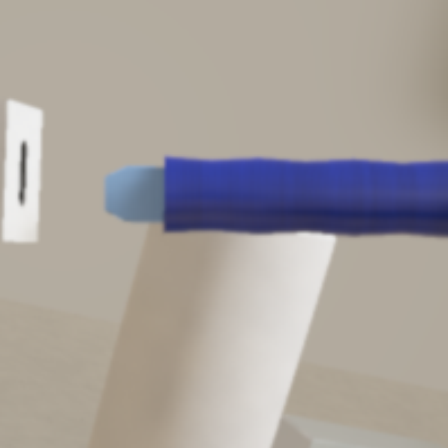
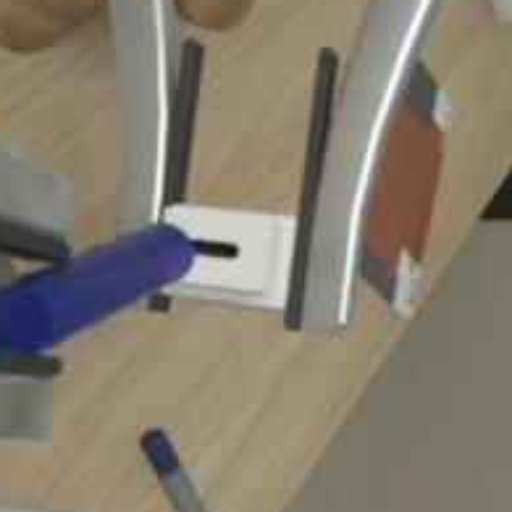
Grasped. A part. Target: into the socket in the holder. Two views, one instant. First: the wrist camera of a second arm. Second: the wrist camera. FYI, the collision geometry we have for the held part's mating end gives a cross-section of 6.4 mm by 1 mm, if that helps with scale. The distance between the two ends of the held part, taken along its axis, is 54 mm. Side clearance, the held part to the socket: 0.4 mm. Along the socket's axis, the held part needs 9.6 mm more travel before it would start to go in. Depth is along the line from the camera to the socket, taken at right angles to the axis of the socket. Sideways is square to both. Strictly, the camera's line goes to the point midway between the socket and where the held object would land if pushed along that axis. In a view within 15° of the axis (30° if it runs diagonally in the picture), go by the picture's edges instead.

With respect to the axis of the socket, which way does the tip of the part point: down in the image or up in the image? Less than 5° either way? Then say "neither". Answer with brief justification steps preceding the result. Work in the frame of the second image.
Tip at (177, 245)
50 mm back along its center line: (30, 314)
If it were straight, that would be at (36, 184)
The difference has a component of 121.5 px down in the image
At about 9.83 px/mm, that's 121.5 / 9.83 = 12.4 mm
Its rear end leans asin(12.4 / 50) = 14° that way, so its tip points up in the image
Final answer: Up
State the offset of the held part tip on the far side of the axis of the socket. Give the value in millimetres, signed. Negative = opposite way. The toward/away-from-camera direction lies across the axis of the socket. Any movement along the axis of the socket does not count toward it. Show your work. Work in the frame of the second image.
The second image: tip at (177, 245), socket at (212, 249)
The first image: tip at (104, 193), socket at (23, 173)
Let g be the gap along the axis, d the offset away from the second image's camera, and s the offset downward in the second image
s ≈ 1.6 mm
In the second image it looks 4.5 mm out along the axis: 0.29 g + 0.96 d - 0.01 s = 4.5
In the first image it looks 9.3 mm out along the axis: 0.93 g - 0.13 d + 0.35 s = 9.3
Solving: g = 9.6 mm, d = 1.8 mm
Final answer: 1.8
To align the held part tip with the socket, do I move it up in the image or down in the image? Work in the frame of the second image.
Up
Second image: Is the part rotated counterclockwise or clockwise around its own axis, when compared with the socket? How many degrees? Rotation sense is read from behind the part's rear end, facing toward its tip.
5° clockwise
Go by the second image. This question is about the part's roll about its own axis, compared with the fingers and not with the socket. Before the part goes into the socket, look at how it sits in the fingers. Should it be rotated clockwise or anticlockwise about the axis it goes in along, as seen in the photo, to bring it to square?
It should be rotated anticlockwise.
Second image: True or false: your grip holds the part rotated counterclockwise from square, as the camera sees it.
False
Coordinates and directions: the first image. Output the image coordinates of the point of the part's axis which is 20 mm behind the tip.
(284, 196)
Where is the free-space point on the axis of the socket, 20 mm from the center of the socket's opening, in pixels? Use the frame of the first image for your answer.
(192, 175)
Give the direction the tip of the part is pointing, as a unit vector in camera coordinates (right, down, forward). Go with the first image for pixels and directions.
[-1.00, -0.01, 0.08]
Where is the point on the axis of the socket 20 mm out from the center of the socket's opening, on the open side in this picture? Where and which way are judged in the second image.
(171, 229)
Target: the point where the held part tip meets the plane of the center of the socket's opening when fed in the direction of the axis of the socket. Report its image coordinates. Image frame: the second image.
(197, 254)
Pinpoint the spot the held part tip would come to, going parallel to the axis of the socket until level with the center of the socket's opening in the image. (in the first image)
(25, 192)
